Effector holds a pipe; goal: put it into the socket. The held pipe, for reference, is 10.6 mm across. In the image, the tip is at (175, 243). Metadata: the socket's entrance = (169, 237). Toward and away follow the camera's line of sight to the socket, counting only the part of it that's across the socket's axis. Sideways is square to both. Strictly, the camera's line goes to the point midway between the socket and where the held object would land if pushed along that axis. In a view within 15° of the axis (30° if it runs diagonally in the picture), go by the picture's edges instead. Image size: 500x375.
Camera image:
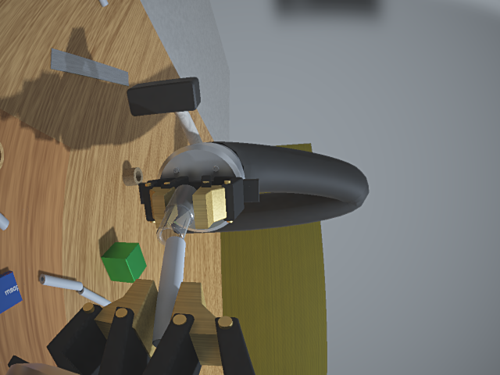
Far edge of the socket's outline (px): (167, 244)
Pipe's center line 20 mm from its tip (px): (172, 272)
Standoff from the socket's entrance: 7 mm
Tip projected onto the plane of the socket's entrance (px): (178, 236)
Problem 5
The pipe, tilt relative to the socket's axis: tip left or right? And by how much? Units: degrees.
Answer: Left, 8.4 degrees
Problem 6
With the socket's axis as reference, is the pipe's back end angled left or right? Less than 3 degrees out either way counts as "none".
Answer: Right
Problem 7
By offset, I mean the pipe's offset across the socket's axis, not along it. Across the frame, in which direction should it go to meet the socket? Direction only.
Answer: left
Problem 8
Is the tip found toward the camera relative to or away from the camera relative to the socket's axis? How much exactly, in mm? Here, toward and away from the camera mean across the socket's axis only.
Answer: Toward, 3 mm
